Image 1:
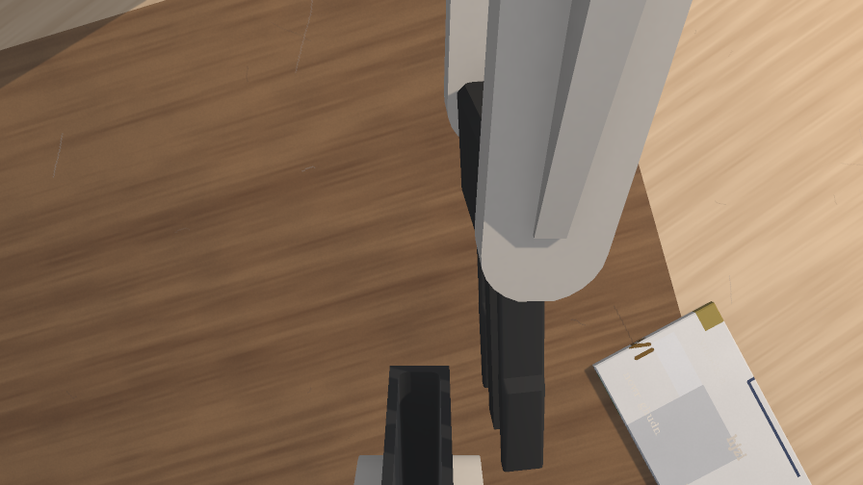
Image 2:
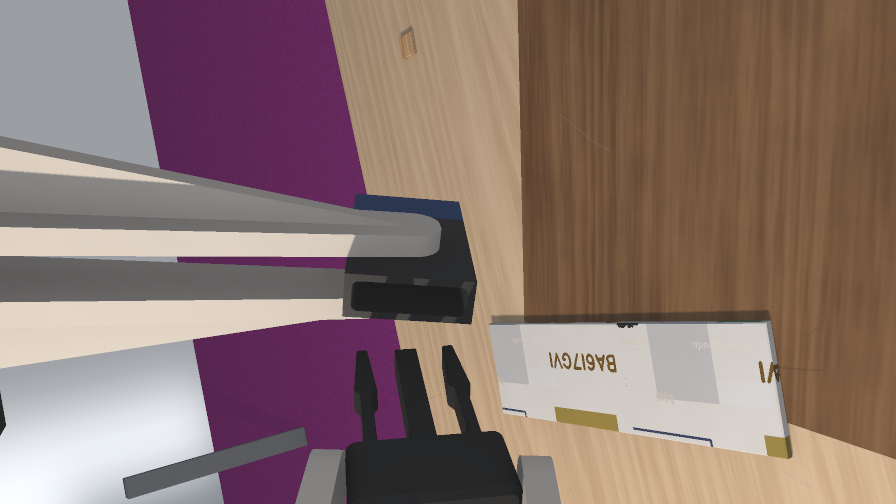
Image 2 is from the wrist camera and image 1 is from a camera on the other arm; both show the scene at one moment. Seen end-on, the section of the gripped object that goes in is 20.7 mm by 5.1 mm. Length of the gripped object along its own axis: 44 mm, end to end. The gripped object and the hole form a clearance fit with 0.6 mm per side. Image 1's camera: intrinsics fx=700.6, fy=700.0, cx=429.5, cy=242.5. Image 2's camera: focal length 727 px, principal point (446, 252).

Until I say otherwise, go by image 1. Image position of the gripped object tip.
(510, 419)
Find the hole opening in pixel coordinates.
(418, 426)
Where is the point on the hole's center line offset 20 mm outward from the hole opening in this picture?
(417, 313)
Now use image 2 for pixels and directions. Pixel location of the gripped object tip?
(405, 359)
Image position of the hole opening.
(409, 299)
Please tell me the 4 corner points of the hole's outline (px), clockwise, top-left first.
(351, 280), (468, 288), (464, 317), (350, 310)
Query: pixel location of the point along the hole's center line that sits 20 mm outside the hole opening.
(411, 358)
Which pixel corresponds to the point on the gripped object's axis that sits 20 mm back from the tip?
(417, 418)
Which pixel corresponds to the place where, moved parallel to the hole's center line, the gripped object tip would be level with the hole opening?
(405, 356)
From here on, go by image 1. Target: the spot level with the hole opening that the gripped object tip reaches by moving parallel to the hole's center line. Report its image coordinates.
(509, 425)
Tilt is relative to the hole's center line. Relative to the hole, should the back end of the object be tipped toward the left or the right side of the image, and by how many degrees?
Toward the right side, 4 degrees
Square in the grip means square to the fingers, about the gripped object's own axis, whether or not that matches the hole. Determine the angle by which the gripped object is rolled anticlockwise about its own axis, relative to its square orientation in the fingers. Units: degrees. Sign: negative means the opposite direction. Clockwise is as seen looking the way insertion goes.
1
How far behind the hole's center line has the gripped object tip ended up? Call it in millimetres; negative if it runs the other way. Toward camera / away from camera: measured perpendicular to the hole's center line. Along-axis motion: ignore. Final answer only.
1.1
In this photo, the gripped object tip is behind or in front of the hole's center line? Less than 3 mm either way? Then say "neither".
neither
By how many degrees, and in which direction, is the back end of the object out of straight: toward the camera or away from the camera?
5°, away from the camera
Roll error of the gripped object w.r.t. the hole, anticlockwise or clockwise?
Anticlockwise
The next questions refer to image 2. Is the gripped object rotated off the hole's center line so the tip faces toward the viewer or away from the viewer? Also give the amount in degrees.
3 degrees away
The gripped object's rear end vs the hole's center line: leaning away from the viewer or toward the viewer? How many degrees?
3 degrees toward
